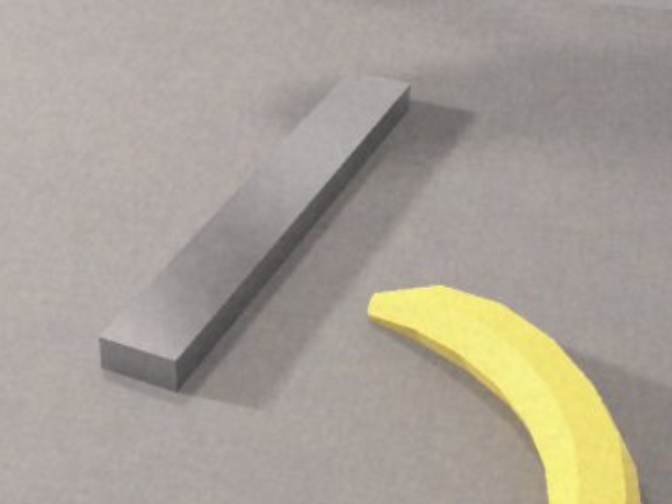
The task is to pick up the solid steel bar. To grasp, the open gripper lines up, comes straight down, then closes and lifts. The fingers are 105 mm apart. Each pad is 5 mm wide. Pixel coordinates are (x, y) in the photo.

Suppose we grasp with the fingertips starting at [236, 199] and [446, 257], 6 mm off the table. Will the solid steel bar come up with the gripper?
Yes.
